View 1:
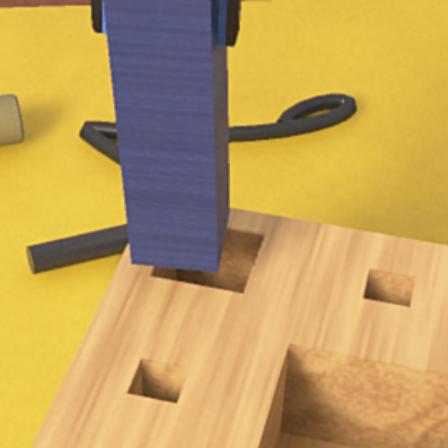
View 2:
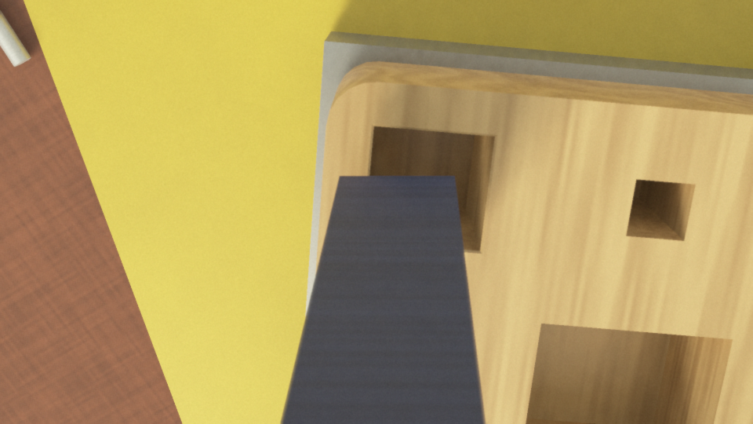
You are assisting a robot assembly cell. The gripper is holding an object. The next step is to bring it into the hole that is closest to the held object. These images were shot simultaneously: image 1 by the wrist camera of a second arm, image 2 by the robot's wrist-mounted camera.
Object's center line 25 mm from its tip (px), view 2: (394, 290)

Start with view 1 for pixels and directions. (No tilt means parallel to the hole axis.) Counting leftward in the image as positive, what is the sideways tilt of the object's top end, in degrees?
3°
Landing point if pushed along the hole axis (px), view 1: (181, 264)

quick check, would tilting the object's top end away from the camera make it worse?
no

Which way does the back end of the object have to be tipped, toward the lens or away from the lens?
Away from the lens

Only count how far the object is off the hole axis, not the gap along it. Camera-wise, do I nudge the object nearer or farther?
farther
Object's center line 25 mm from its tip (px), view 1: (176, 159)
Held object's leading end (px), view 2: (397, 228)
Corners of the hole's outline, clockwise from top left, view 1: (176, 218), (264, 234), (243, 292), (151, 275)

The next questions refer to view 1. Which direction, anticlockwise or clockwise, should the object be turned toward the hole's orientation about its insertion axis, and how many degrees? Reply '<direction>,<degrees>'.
clockwise,6

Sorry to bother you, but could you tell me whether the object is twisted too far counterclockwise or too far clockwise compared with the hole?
Counterclockwise
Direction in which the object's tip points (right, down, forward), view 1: [0.03, 0.64, 0.77]
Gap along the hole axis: 8.7 mm
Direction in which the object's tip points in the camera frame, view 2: [0.04, -0.38, 0.92]
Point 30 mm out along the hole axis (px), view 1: (212, 157)
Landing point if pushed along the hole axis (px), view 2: (396, 215)
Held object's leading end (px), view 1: (181, 237)
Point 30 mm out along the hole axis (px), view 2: (437, 238)
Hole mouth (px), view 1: (208, 254)
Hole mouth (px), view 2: (428, 190)
